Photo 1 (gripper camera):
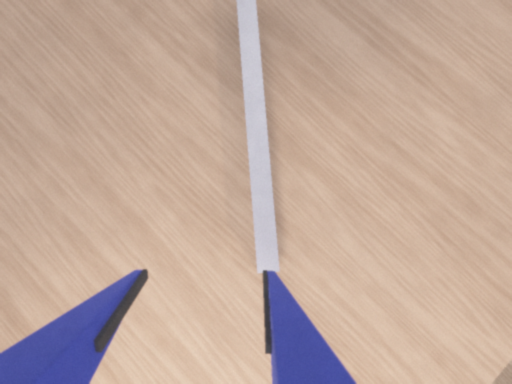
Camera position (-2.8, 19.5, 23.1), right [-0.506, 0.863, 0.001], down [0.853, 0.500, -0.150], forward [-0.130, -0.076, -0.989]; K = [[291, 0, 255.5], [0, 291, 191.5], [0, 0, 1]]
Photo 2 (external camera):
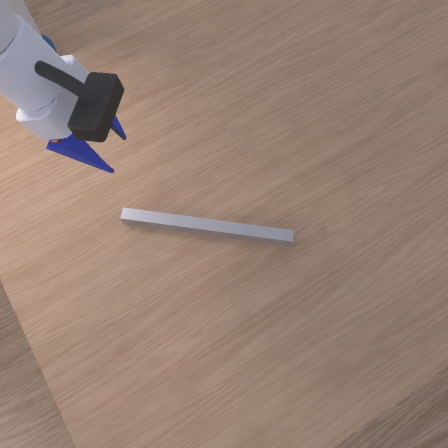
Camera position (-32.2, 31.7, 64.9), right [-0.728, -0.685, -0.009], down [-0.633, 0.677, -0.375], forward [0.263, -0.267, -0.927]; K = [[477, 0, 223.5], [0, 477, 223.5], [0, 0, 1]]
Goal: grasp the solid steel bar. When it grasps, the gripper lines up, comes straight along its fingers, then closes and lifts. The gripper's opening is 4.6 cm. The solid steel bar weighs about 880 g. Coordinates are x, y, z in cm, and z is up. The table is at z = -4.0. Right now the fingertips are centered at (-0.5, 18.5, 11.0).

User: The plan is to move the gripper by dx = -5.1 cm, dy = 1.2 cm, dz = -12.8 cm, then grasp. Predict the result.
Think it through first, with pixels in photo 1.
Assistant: Open fingertips: (247, 208) and (301, 209)
Their height above the table: 2.2 cm
Way in: clear.
The fingers overlap it by 0.3 cm from their tips.
Width at the pads: 1.8 cm
Once gripped, the pads press on it about 10° from head-on.
Weight: about 880 g
Center of mass: (256, 126)
That's more twist than the pads can resist.
Answer: It swings in the fingers, since they grip too far from its center of mass.

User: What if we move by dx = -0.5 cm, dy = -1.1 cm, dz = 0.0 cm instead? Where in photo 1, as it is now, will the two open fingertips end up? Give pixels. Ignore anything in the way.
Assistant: (133, 248) and (246, 249)

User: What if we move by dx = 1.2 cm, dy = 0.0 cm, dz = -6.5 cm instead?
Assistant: (176, 277) and (250, 277)

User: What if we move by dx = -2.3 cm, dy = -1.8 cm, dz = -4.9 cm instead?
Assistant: (175, 211) and (254, 212)

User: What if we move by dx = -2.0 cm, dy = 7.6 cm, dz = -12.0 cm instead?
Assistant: (296, 282) and (353, 282)

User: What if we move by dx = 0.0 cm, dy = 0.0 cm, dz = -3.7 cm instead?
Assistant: (173, 264) and (260, 265)

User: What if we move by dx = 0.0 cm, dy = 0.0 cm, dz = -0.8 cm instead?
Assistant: (155, 271) and (262, 271)

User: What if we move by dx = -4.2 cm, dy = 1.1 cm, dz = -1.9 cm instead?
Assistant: (230, 202) and (325, 202)
